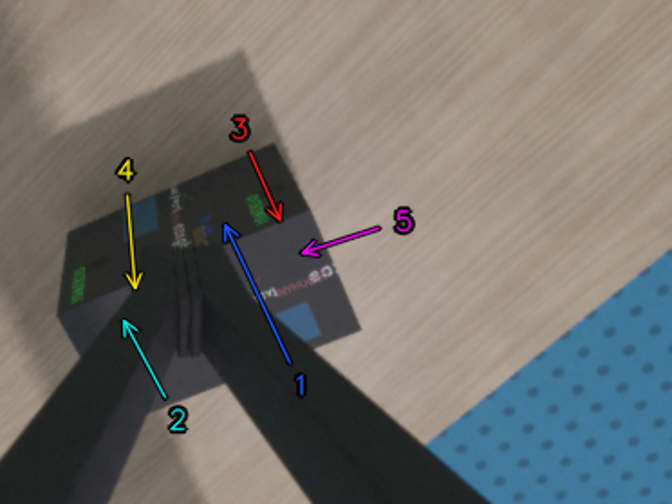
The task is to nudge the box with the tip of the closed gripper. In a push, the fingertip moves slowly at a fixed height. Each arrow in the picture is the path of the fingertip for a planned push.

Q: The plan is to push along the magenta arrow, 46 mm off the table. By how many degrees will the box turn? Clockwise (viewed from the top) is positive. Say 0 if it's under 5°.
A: 0

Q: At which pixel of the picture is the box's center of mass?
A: (200, 276)

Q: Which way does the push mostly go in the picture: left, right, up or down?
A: left
